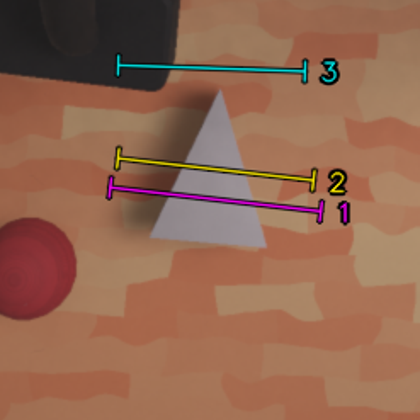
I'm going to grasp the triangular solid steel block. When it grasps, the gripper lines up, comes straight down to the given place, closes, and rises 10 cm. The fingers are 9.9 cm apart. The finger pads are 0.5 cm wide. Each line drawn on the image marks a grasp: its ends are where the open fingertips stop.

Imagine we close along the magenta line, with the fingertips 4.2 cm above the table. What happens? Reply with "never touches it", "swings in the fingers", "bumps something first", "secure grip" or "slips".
never touches it
